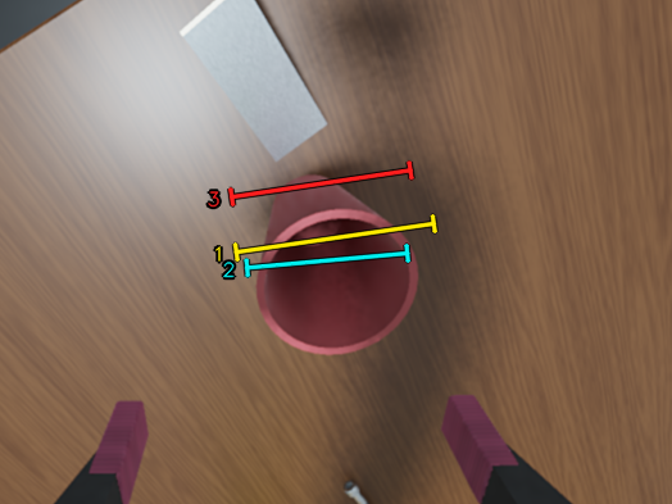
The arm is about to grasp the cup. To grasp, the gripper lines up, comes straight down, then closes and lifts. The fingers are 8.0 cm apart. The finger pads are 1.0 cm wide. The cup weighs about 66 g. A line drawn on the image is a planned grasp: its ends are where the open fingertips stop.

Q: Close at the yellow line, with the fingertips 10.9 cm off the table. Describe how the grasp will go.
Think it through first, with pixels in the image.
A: Open fingertips: (236, 252) and (433, 223)
Way in: clear.
Between the pads: nothing. They close 0.3 cm short of it.
Answer: The fingers miss it, and close on air.
